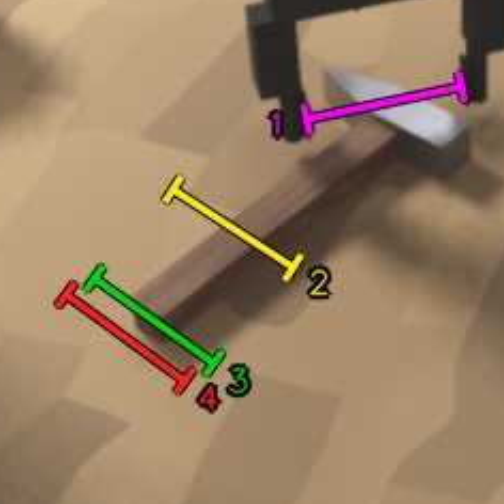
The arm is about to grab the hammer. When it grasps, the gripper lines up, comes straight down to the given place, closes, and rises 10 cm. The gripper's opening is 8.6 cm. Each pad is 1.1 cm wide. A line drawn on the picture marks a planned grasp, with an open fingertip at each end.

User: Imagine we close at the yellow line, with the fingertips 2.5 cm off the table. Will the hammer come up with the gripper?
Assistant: No
